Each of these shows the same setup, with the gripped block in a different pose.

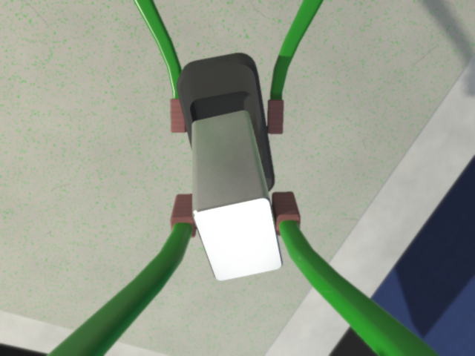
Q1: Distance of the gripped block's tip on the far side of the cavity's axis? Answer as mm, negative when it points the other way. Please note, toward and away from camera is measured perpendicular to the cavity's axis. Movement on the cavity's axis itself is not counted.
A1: +0.4
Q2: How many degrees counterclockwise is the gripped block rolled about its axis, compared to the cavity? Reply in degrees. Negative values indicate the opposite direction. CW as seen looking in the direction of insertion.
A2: +1
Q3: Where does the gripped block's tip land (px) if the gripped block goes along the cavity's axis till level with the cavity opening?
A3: (228, 135)
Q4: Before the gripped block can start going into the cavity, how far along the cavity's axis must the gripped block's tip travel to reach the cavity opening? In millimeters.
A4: 14.5 mm

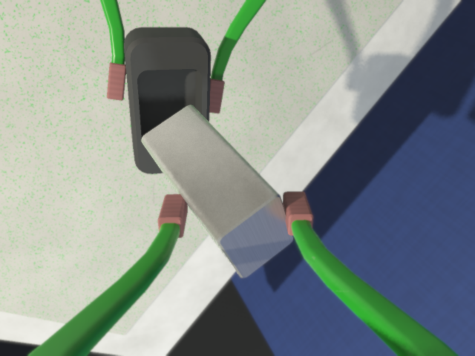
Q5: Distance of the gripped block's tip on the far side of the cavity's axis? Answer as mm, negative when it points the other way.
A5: +2.8
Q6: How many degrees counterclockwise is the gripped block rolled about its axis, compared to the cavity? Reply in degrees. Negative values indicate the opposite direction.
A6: +26
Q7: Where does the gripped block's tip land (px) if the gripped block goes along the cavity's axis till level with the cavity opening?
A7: (171, 116)
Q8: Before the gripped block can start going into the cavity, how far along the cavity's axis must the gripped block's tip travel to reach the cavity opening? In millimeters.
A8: 27.1 mm
